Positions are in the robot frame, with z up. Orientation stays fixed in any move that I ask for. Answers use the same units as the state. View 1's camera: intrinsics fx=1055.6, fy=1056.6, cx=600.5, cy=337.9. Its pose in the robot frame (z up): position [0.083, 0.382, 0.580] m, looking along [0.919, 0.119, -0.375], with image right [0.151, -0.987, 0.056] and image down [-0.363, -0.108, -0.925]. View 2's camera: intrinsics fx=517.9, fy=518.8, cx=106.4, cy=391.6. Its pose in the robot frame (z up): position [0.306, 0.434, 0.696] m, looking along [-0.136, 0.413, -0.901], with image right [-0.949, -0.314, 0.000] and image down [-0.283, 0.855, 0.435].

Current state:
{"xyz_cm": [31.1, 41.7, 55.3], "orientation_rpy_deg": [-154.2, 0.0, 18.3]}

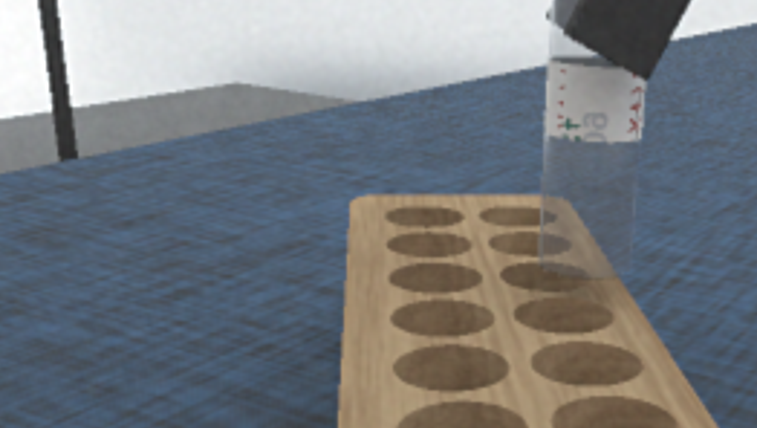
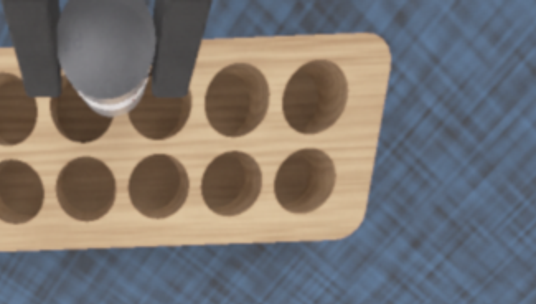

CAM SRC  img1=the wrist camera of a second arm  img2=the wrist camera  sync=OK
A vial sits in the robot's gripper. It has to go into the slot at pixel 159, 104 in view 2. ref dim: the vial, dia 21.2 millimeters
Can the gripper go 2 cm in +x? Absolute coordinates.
[33.1, 41.7, 55.3]
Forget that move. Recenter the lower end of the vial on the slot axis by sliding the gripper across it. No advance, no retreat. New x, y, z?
[29.4, 41.8, 55.3]
